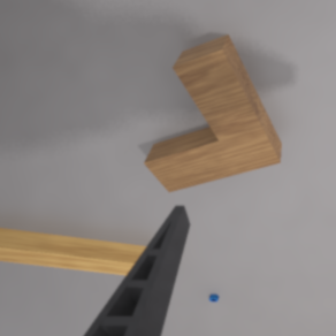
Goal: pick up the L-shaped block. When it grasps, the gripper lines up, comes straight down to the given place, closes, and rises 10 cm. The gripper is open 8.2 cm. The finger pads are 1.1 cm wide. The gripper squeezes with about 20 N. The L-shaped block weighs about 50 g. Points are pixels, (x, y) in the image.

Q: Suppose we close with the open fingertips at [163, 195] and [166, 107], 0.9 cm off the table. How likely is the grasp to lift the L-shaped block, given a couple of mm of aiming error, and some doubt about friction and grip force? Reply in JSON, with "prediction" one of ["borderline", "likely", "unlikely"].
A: {"prediction": "borderline"}
